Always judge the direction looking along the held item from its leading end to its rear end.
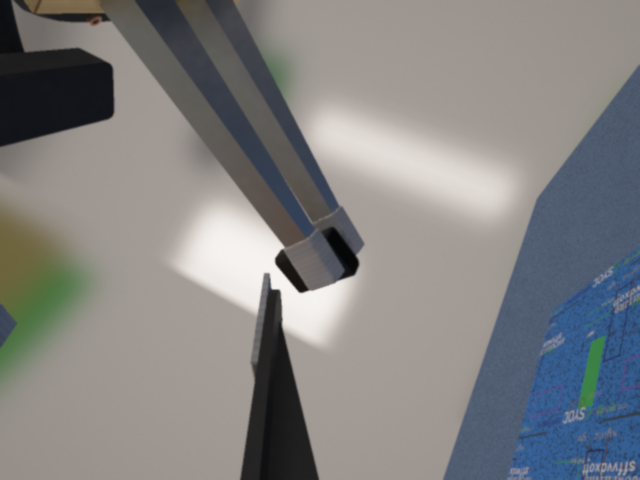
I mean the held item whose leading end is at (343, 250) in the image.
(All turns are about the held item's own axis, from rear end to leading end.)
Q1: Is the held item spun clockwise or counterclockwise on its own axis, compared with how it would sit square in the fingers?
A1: counterclockwise

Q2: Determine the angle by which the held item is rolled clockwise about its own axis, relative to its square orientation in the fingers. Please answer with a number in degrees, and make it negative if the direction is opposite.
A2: -9
